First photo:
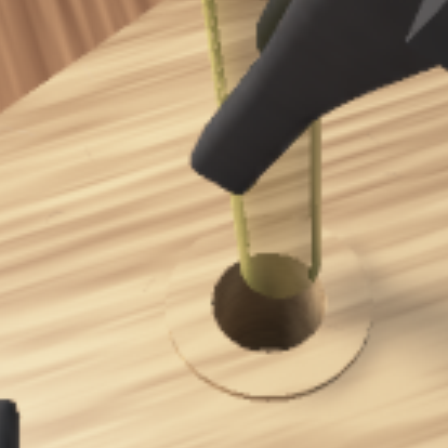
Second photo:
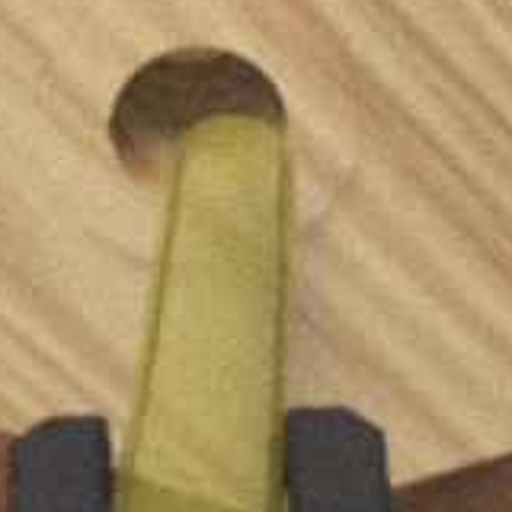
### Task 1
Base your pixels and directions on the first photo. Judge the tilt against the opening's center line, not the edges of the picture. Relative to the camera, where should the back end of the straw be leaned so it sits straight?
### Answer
Away from the camera

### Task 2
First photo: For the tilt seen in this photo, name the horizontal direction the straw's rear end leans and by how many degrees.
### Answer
Left, 1.9°

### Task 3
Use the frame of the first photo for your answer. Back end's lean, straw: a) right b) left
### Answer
b

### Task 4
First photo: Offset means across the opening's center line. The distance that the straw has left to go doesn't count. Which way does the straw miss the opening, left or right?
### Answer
right

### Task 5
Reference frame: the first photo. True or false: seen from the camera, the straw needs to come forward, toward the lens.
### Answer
True
